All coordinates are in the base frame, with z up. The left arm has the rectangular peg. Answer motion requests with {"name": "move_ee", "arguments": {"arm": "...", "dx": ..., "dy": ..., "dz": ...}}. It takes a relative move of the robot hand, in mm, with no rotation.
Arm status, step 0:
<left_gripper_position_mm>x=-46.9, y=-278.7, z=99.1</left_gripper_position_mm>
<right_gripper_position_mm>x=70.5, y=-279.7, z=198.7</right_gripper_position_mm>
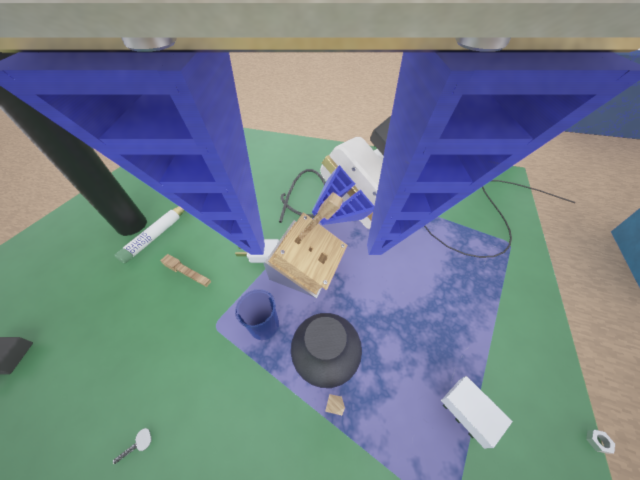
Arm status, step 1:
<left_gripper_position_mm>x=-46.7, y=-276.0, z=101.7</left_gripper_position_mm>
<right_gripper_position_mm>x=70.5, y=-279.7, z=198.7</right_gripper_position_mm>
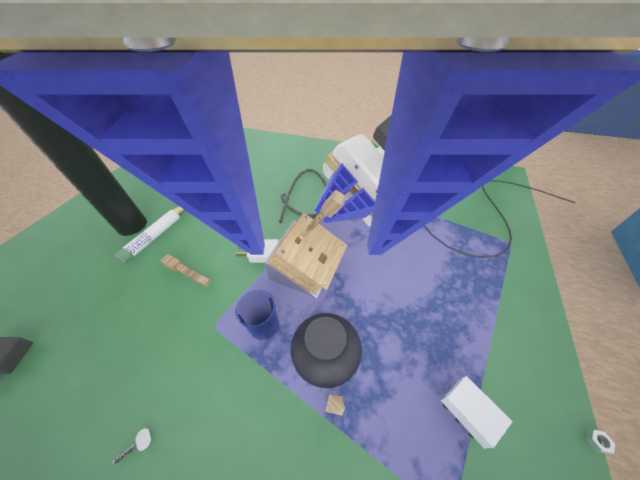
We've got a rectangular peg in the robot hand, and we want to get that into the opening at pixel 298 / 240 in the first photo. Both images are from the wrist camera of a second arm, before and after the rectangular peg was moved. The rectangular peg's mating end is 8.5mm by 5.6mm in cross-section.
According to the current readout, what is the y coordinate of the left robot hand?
-276.0 mm
